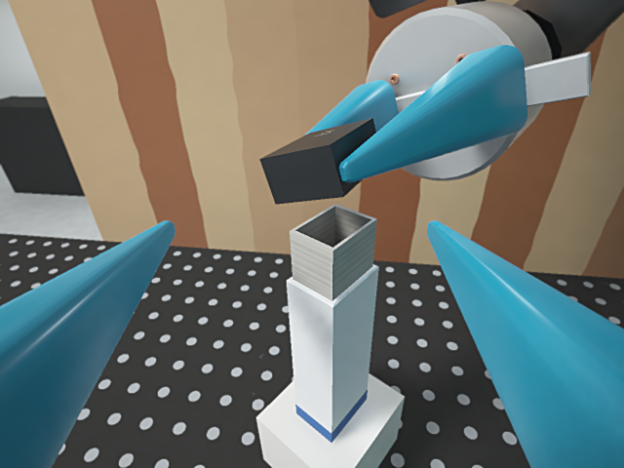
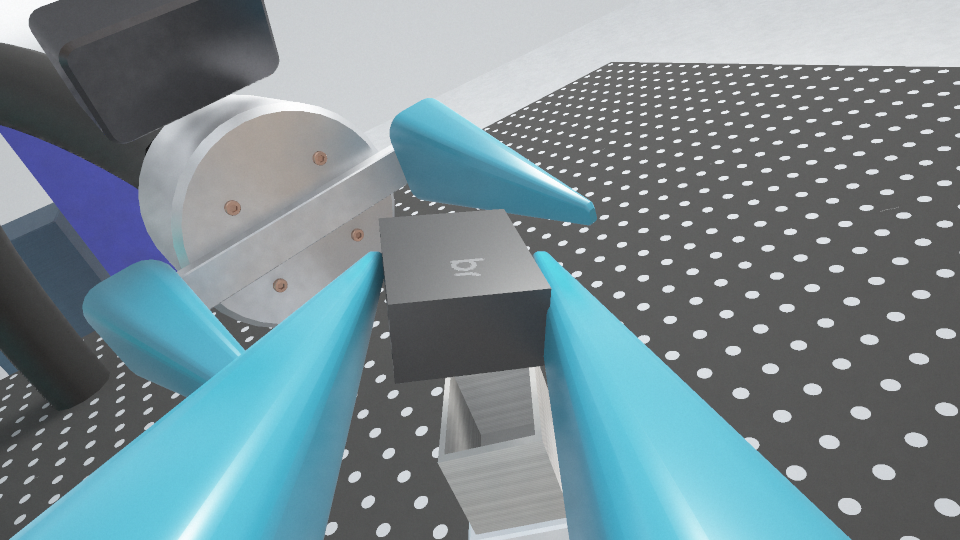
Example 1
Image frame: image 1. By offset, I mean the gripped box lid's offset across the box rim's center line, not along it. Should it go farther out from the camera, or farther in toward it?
Farther out from the camera, 2.6 mm.
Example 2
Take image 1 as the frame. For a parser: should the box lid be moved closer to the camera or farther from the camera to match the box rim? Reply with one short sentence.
It should be moved farther from the camera.
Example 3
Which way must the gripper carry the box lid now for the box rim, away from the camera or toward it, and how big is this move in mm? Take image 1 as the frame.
Away from the camera, 2.6 mm.
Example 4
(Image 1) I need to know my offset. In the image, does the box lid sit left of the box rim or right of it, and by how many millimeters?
Left of it, 1.2 mm
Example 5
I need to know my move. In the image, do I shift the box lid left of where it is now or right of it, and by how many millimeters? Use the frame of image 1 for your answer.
Right of it, 1.2 mm
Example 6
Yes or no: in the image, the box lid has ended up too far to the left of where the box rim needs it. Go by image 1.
Yes
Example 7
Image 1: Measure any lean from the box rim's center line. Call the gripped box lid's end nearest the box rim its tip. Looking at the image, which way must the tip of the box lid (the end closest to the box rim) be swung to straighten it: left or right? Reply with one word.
left
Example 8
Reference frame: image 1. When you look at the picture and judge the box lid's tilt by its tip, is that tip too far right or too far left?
The tip is too far right.
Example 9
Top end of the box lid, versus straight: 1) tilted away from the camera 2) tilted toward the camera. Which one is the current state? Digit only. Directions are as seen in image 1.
1
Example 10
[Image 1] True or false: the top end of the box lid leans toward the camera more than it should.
False
